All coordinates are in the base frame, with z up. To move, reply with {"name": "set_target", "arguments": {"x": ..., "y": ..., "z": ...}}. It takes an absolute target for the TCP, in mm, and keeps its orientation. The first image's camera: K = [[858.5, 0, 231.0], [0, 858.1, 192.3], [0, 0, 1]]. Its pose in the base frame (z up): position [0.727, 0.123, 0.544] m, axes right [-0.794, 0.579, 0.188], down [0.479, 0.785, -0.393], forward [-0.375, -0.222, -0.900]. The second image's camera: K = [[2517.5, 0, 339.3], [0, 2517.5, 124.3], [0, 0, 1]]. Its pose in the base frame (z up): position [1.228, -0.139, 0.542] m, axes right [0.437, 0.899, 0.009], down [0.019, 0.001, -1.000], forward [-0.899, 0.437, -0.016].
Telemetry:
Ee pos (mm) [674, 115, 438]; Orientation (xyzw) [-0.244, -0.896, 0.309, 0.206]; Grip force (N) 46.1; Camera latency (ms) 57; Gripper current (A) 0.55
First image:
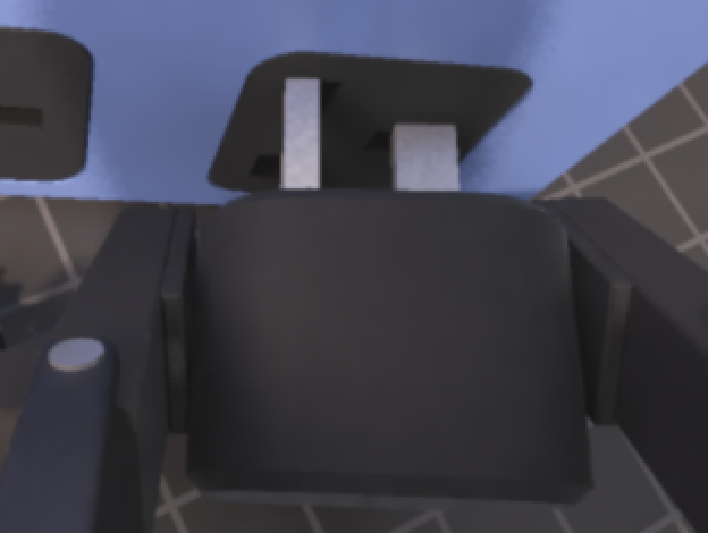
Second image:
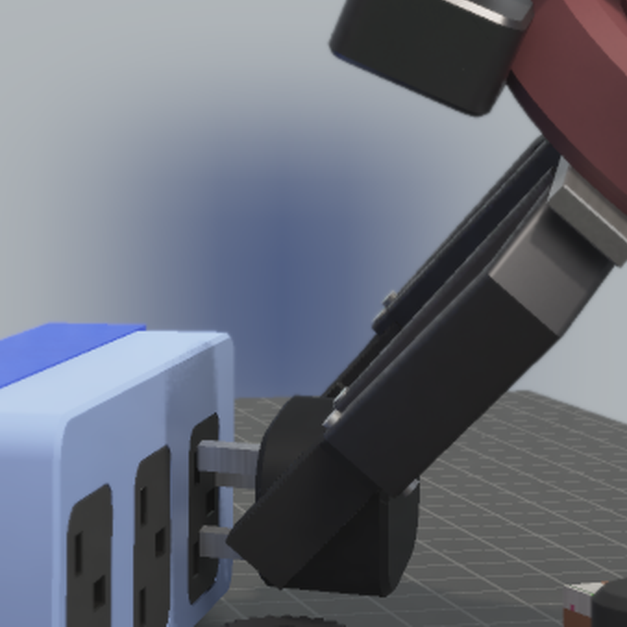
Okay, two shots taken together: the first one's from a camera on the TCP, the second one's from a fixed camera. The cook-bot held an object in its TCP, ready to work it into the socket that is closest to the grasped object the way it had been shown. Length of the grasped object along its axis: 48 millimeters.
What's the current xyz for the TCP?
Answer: [674, 115, 438]
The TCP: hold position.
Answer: {"name": "set_target", "arguments": {"x": 674, "y": 115, "z": 438}}
